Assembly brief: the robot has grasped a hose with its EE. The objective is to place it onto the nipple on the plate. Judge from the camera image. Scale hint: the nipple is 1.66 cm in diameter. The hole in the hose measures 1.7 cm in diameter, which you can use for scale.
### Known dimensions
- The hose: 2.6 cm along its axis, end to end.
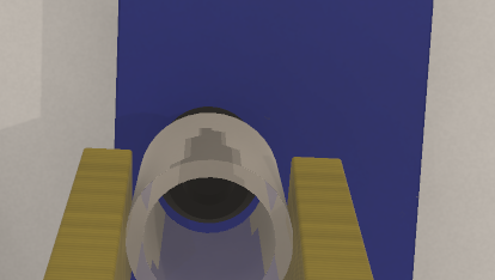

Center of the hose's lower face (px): (208, 180)
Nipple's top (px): (208, 179)
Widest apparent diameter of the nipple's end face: 83 px
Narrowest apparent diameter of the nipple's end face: 80 px
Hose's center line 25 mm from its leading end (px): (209, 239)
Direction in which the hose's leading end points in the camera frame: [0.04, -0.14, 0.99]
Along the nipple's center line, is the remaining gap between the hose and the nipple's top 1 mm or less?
Yes
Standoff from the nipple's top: 0.6 mm
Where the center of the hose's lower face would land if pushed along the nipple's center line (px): (208, 179)
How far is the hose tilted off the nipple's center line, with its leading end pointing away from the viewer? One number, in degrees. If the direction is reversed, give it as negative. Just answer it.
0
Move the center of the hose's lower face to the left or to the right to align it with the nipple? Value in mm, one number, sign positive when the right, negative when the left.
0.0
